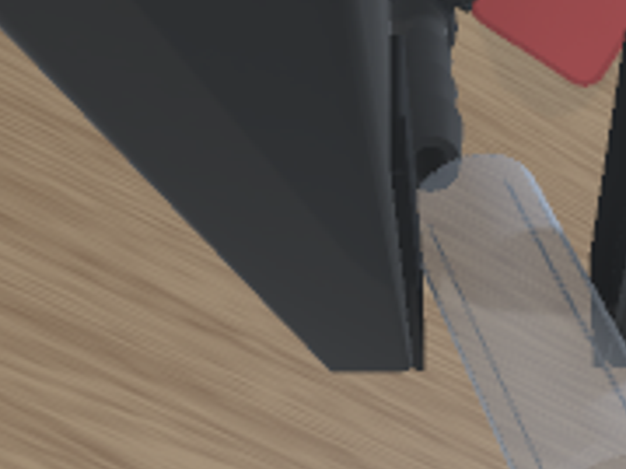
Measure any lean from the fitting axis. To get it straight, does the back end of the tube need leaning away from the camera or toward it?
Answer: Toward the camera
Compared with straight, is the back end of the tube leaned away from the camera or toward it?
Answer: Away from the camera
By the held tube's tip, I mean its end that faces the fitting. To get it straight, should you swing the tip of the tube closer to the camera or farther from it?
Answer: farther
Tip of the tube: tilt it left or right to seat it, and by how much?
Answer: Right by 11°
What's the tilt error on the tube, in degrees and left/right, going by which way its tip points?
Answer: 11° left
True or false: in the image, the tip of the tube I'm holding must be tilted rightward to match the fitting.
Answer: True
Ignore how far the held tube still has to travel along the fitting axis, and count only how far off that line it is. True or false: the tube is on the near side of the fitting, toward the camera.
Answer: True
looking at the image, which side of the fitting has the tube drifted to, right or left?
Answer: right
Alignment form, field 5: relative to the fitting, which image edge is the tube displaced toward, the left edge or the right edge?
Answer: Right edge
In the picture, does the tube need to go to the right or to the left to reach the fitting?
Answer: It needs to go to the left.
